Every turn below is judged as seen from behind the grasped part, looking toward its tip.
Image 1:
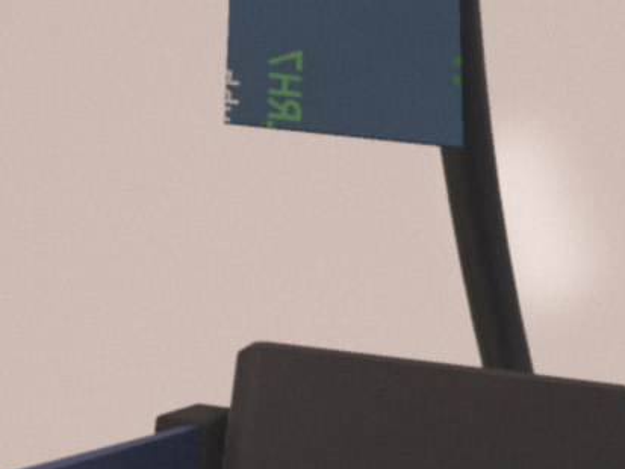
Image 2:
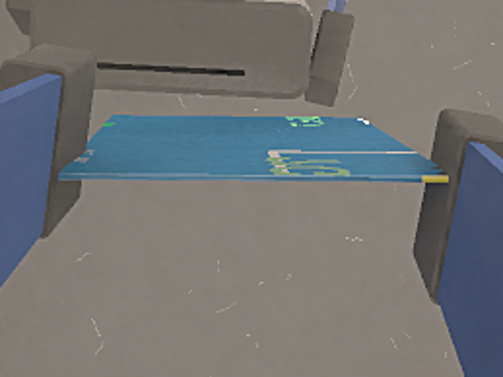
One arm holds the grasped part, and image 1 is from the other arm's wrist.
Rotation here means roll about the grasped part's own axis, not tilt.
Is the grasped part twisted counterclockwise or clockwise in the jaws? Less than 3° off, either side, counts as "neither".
Counterclockwise
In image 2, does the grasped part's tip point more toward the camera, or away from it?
Away
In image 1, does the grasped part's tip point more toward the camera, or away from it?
Toward
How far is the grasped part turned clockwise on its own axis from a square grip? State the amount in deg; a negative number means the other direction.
-8
